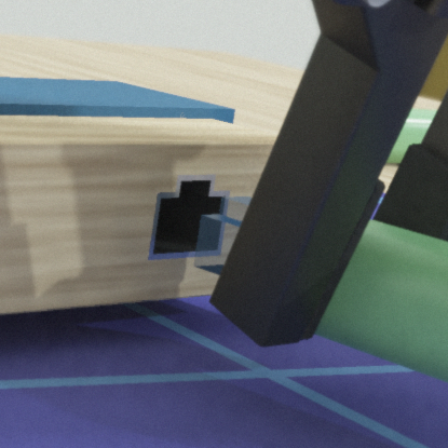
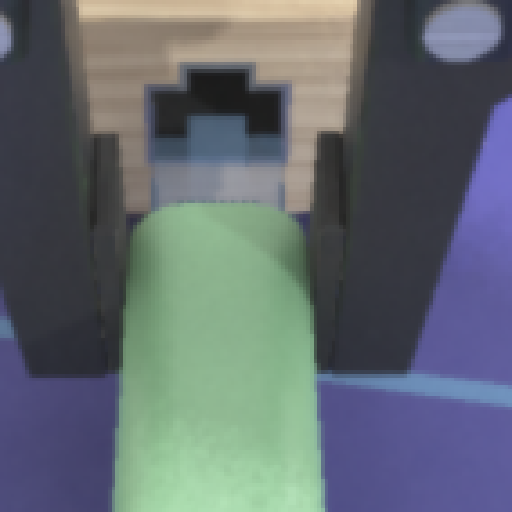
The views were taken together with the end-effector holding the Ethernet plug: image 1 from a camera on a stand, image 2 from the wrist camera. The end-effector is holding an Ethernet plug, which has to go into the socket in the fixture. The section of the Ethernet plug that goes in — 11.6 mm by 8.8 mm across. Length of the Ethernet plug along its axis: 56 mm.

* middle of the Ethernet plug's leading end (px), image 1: (227, 238)
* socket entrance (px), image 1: (189, 224)
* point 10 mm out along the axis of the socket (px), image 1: (247, 242)
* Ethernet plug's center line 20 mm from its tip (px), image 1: (351, 279)
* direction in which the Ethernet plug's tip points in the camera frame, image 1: [-0.67, -0.22, 0.70]
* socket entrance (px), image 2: (217, 124)
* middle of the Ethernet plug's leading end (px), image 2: (217, 167)
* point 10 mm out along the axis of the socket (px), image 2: (217, 185)
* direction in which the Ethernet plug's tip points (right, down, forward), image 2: [0.01, -0.75, 0.67]
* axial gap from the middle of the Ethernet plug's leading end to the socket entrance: 6.7 mm
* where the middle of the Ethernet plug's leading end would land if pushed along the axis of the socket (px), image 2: (217, 127)
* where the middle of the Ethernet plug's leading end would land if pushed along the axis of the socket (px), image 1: (189, 226)
